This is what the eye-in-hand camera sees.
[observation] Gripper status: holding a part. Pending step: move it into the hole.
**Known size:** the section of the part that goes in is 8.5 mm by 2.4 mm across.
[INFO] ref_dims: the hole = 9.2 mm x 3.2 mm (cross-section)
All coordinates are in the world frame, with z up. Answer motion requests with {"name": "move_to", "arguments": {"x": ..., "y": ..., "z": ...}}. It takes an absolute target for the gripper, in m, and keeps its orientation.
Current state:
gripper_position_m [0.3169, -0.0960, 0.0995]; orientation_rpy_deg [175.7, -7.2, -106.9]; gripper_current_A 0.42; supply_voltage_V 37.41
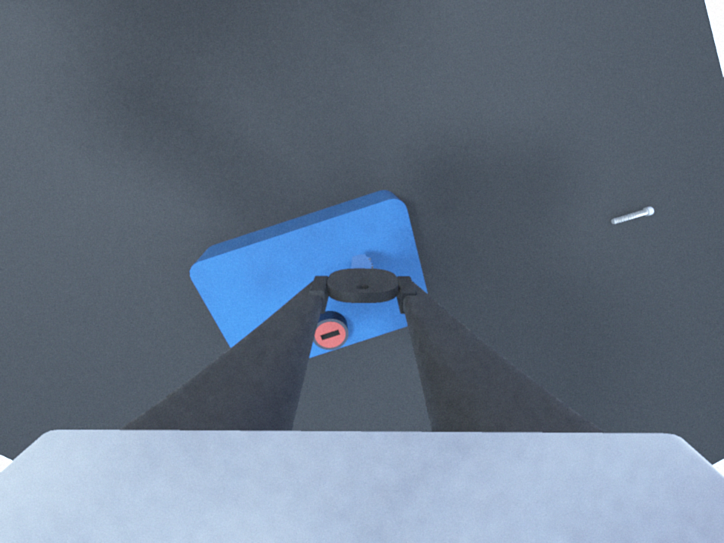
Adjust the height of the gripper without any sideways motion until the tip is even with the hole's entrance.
{"name": "move_to", "arguments": {"x": 0.3169, "y": -0.0960, "z": 0.0934}}

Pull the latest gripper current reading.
0.42 A
